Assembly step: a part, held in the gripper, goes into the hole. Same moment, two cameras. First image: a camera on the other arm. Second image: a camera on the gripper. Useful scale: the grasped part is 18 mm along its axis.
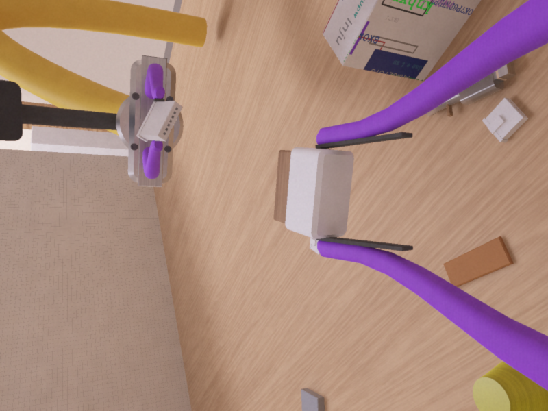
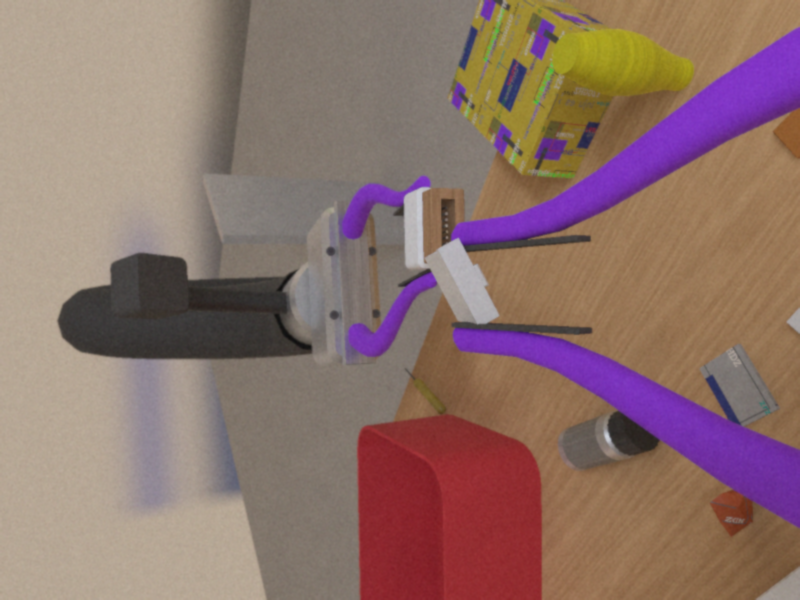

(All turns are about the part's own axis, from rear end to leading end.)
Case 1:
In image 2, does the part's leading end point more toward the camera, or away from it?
Away
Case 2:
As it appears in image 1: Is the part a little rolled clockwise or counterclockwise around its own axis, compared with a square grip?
Clockwise
